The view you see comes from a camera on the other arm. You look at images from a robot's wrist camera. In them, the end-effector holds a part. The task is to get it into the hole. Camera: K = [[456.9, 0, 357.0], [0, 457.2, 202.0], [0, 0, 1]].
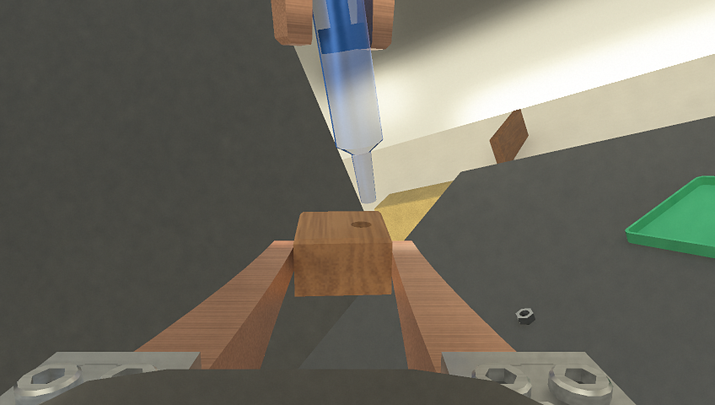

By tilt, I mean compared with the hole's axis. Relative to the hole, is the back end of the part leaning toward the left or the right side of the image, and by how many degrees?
Toward the left side, 9 degrees
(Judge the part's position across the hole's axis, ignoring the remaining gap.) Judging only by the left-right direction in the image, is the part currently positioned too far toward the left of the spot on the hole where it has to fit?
No
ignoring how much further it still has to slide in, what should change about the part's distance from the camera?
make it closer
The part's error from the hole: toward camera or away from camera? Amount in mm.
Away from camera, 2.5 mm.
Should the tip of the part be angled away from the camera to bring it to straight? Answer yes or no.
no
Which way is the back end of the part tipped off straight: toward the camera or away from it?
The back end is tipped toward the camera.
